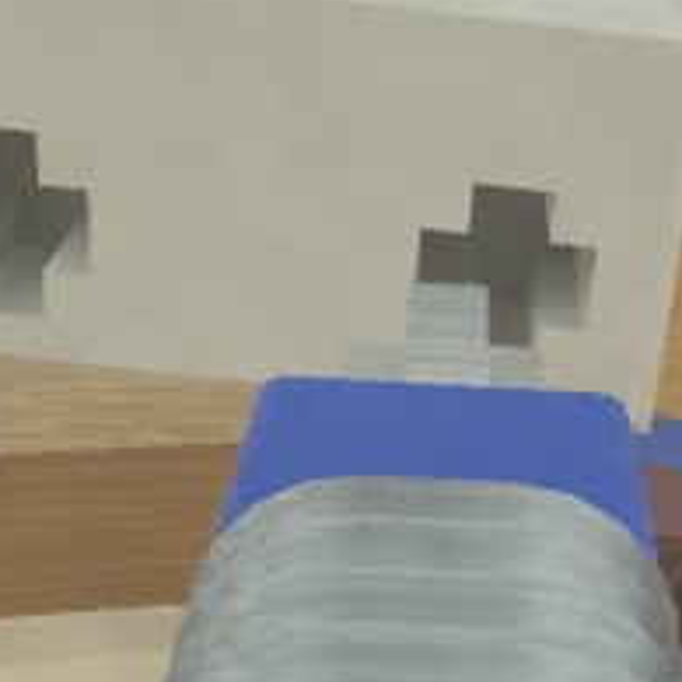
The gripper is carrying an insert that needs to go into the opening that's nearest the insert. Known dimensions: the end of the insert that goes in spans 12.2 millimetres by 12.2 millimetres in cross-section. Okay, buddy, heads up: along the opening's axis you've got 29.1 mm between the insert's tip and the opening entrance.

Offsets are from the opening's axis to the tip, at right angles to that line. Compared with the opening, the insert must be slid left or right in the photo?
Right

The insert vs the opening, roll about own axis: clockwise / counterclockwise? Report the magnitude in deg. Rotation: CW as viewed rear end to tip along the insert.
counterclockwise, 3 deg

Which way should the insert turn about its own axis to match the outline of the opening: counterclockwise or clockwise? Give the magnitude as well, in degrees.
clockwise, 3 deg

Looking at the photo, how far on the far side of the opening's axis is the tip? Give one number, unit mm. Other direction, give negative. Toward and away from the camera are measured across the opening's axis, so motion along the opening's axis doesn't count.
-2.1

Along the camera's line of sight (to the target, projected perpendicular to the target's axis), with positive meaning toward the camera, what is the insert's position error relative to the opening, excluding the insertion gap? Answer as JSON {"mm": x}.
{"mm": 2.1}

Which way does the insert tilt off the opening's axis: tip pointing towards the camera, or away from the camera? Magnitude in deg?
0 deg
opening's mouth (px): (504, 280)
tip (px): (445, 378)
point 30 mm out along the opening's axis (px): (510, 414)
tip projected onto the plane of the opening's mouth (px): (450, 253)
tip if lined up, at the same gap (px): (510, 410)
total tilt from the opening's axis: 0 deg
